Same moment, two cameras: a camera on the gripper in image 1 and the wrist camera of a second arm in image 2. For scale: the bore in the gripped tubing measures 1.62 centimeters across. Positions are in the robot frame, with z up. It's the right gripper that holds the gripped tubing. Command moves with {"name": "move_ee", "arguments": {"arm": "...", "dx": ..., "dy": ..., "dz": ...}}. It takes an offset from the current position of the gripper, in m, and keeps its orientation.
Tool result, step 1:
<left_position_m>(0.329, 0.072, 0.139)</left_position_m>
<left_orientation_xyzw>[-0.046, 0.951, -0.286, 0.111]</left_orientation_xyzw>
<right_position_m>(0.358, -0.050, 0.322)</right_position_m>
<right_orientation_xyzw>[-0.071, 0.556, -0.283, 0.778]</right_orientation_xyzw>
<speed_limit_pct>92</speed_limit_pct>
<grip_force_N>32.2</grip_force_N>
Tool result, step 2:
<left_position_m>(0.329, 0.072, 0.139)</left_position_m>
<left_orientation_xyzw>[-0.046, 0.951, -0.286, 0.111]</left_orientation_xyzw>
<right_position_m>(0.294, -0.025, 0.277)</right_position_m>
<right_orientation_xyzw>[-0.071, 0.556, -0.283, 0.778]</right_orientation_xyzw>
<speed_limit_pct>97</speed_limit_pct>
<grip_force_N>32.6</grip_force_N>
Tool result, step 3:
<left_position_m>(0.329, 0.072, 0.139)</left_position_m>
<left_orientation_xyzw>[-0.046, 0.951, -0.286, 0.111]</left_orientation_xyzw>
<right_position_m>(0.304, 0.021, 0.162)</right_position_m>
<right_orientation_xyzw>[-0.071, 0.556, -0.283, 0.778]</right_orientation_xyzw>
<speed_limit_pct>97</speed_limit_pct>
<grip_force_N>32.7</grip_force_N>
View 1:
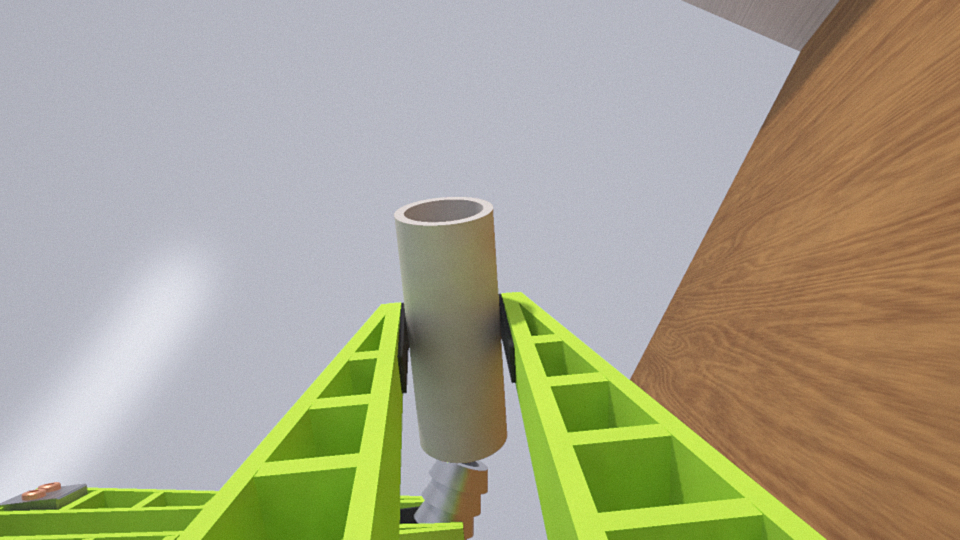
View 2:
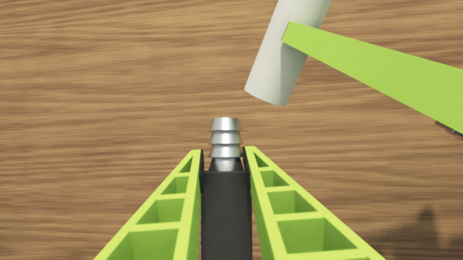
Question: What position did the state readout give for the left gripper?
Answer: (0.329, 0.072, 0.139)
